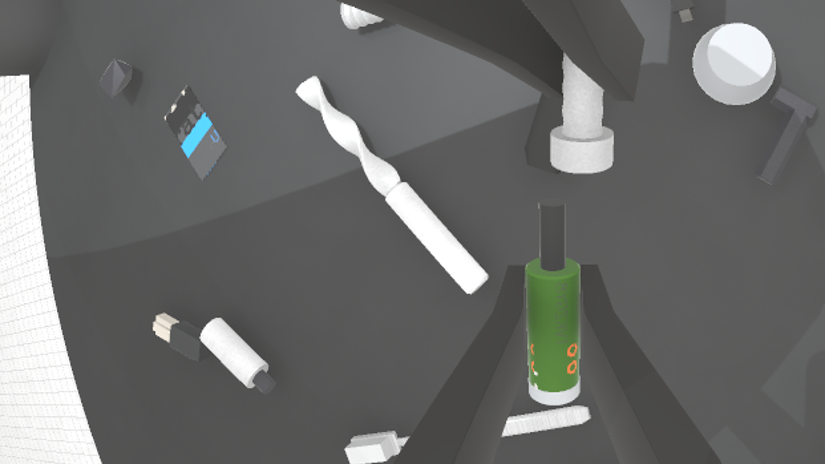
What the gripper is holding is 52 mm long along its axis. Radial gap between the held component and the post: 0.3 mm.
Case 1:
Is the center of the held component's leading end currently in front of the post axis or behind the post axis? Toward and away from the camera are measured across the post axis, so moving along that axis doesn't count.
Behind

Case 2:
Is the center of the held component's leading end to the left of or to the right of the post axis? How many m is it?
Right, 0.0072 m

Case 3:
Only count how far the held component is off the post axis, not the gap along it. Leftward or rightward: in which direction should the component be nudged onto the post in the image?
Leftward

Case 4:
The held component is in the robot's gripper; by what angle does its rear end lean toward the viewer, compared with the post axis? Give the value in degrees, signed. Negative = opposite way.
6.3

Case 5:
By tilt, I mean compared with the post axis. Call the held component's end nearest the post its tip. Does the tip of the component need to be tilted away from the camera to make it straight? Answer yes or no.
no
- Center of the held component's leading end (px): [581, 163]
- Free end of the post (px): [552, 202]
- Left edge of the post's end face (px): [539, 202]
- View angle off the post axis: 72.5°
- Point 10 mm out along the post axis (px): [552, 162]
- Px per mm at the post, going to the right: 4.1
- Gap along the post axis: 0.0079 m
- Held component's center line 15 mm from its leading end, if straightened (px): [582, 104]
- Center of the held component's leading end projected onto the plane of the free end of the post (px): [581, 193]
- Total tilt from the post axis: 6.3°
